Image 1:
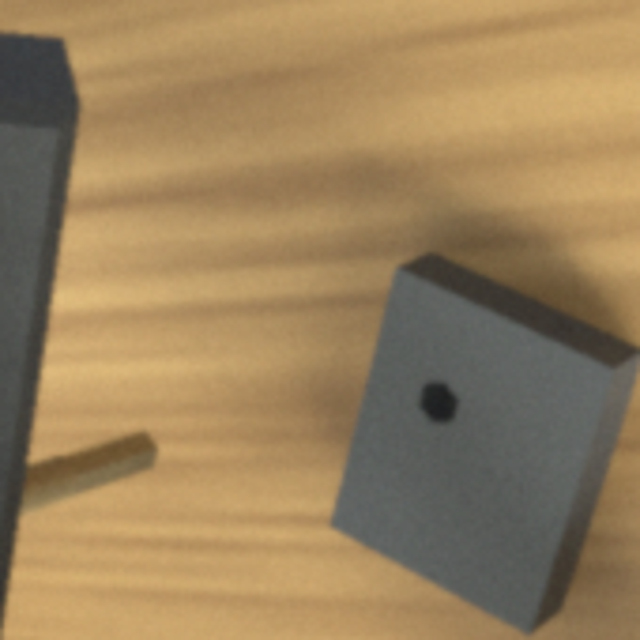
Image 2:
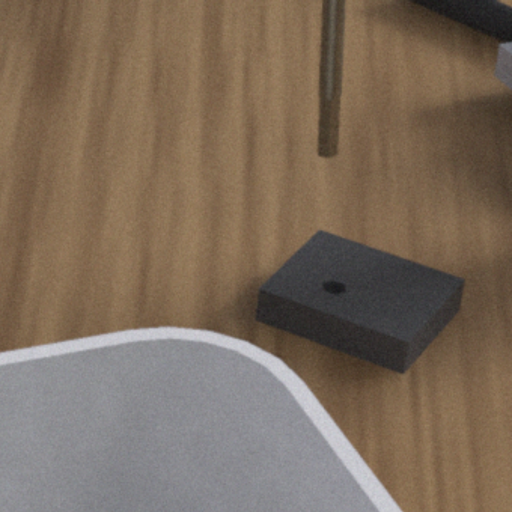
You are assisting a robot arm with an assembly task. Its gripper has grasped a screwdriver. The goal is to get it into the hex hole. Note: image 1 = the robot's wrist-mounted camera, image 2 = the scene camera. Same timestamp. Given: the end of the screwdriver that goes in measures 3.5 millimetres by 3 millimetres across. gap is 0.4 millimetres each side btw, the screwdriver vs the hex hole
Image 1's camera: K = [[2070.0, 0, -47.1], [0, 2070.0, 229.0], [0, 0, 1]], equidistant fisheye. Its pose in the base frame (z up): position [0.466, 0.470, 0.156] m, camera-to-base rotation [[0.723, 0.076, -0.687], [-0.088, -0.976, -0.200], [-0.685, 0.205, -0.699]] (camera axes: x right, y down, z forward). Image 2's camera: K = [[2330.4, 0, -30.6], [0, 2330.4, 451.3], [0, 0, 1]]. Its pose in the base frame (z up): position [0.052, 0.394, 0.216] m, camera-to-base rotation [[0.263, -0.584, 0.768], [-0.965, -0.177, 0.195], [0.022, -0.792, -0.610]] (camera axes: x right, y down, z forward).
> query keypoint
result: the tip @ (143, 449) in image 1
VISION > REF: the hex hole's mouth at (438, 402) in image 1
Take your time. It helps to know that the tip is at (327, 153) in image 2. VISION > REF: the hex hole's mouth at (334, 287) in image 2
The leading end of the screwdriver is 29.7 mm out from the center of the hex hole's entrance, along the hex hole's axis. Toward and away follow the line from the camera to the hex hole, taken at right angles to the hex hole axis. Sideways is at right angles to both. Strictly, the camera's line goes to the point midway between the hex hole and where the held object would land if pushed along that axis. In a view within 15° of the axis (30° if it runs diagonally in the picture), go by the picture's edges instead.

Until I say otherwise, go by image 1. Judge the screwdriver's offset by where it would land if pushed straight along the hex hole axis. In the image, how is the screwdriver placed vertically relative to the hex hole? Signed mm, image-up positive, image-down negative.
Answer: +7.4 mm
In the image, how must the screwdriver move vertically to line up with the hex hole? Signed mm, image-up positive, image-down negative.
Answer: -7.4 mm
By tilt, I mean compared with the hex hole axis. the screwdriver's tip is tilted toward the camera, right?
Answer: no
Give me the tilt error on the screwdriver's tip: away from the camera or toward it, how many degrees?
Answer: Away from the camera, 3°
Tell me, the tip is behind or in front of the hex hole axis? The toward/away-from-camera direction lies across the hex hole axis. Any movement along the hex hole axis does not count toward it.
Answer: behind
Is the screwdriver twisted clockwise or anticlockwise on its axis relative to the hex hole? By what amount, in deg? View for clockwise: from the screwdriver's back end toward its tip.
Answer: anticlockwise, 2°
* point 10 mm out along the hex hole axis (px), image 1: (378, 435)
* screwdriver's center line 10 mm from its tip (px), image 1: (62, 477)
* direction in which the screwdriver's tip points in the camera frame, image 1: [0.67, -0.13, 0.73]
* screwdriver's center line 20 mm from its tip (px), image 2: (332, 33)
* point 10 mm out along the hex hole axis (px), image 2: (341, 235)
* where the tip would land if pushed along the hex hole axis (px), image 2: (305, 314)
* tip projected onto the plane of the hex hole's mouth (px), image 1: (348, 354)
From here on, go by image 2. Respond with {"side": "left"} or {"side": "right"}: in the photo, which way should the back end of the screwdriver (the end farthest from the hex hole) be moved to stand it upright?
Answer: {"side": "right"}
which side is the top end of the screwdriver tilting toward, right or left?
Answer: left
